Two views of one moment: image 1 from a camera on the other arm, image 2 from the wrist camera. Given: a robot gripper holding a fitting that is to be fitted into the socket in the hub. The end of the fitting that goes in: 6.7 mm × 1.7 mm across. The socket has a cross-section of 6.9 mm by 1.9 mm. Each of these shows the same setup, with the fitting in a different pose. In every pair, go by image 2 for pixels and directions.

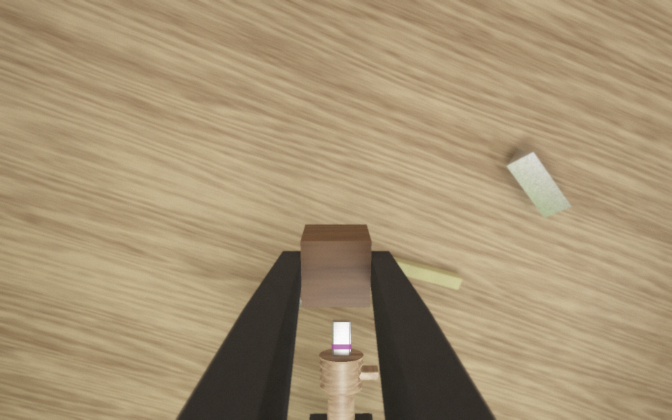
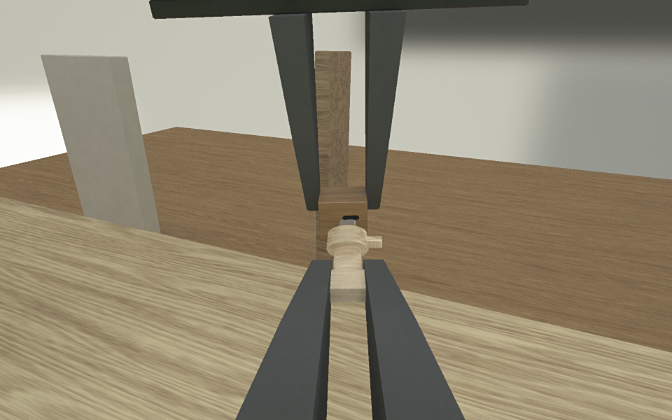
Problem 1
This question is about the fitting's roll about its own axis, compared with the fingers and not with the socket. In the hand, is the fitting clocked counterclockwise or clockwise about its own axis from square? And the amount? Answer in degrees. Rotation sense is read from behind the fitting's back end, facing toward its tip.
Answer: 0°
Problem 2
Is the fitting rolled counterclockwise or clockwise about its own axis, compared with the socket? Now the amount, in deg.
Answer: 1° clockwise
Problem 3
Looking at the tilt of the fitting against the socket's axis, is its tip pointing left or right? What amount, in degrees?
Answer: 0°
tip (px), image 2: [347, 221]

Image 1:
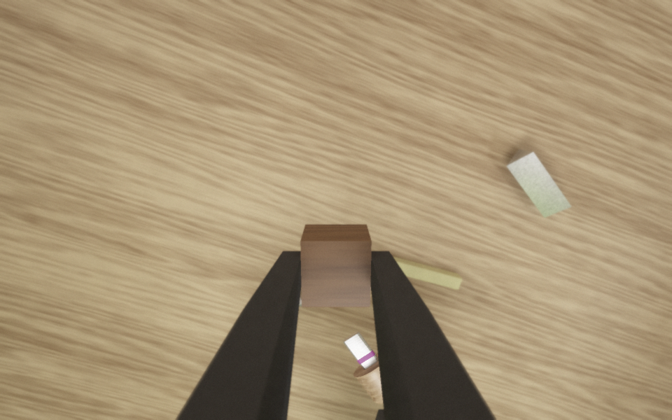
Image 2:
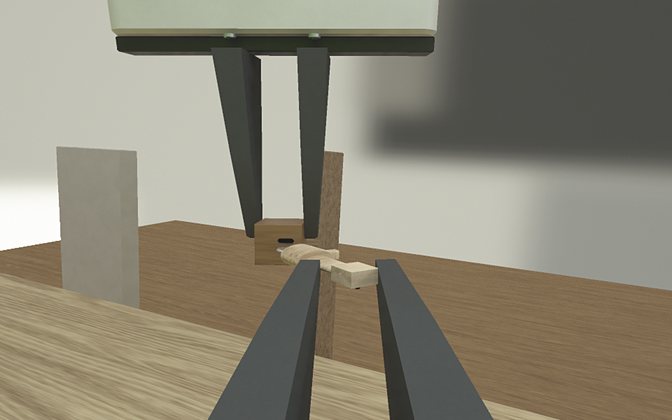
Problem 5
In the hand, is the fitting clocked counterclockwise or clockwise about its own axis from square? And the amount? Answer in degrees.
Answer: 2° clockwise
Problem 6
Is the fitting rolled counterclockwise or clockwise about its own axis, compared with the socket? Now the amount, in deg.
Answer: 1° clockwise
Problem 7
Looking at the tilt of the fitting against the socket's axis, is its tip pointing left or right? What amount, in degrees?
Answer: 35° left
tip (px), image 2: [283, 248]

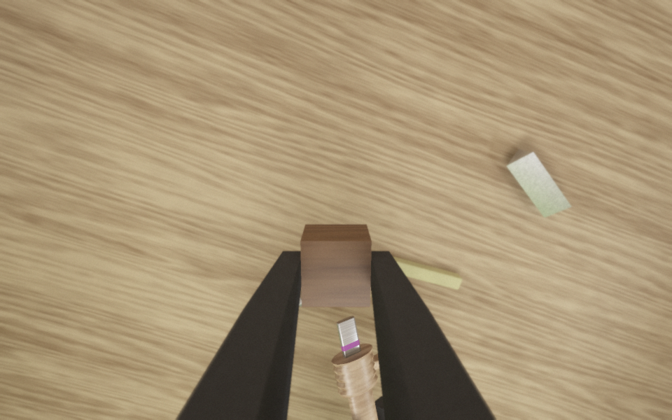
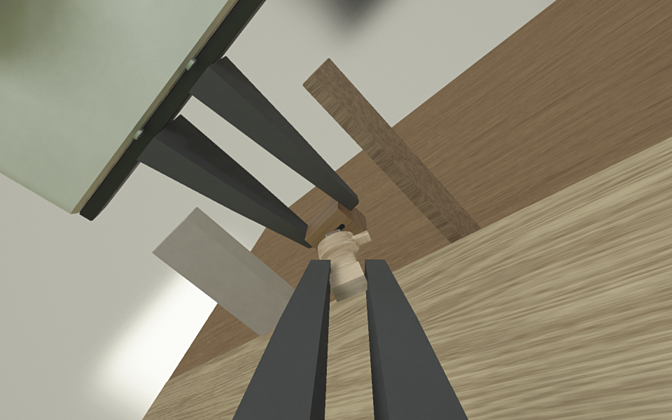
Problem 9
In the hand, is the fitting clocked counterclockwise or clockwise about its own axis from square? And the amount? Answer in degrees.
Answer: 21° counterclockwise
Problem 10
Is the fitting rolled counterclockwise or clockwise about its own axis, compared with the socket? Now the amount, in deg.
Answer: 24° clockwise
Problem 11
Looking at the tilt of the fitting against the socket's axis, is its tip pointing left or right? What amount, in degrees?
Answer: 7° left
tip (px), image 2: [332, 233]

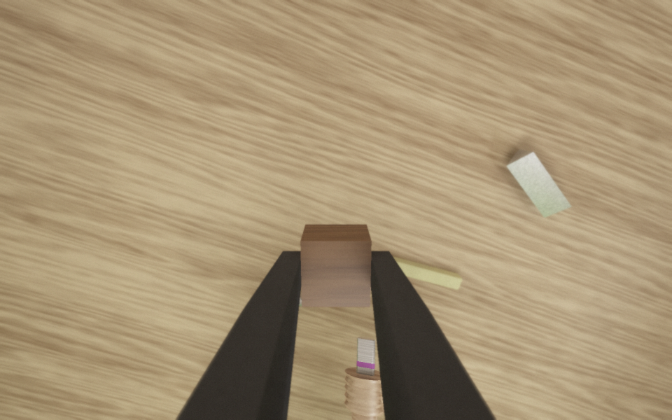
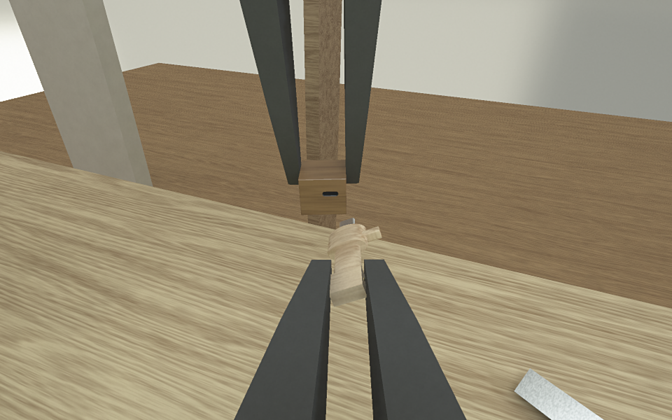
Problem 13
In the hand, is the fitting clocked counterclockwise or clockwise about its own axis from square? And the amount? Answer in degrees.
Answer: 19° counterclockwise
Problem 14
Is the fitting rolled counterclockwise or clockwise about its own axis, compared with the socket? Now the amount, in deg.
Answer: 19° counterclockwise
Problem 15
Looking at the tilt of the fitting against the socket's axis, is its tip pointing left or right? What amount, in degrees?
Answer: 1° right
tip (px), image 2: [347, 221]

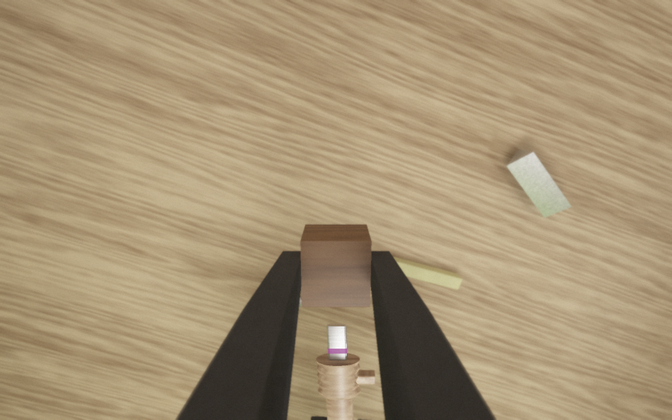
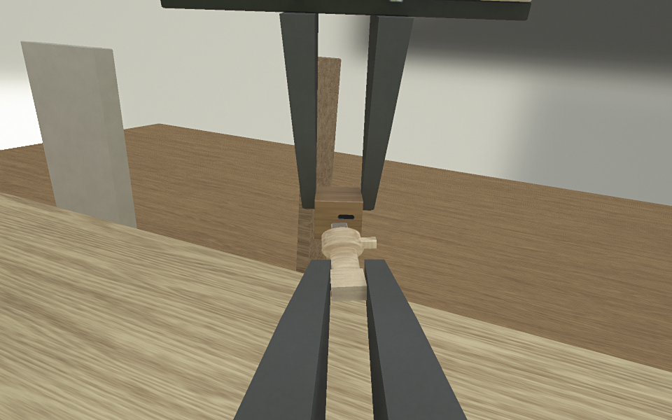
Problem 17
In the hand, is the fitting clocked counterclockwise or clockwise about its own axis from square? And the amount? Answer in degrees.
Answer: 0°
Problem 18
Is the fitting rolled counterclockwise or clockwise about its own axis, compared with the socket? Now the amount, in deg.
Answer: 3° counterclockwise
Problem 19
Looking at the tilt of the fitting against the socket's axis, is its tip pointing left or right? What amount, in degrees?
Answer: 2° left
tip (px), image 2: [339, 224]

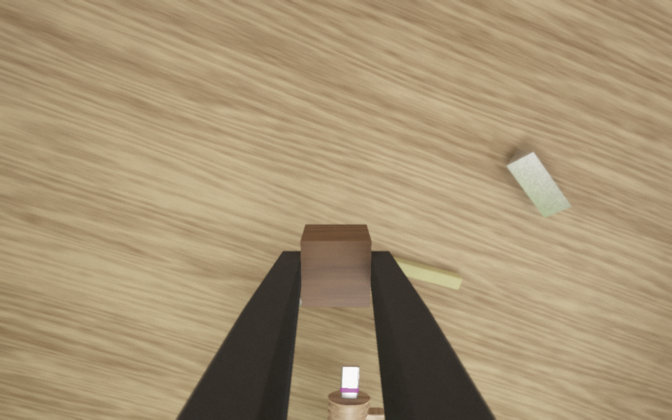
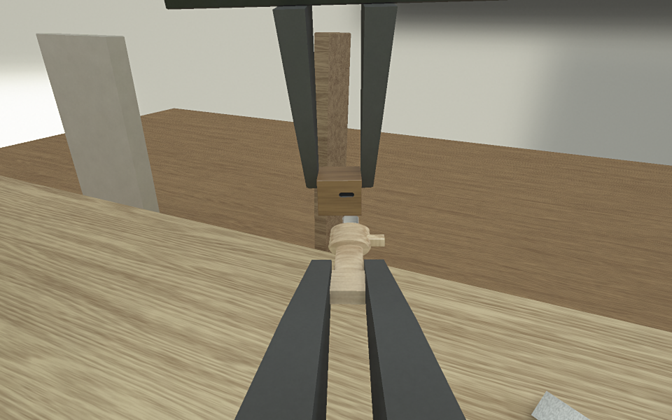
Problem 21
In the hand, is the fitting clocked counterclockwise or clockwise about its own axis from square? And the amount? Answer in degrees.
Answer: 0°
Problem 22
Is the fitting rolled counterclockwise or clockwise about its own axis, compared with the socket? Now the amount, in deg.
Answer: 0°
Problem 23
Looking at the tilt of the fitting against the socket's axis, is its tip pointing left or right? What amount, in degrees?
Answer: 2° right
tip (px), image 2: [350, 217]
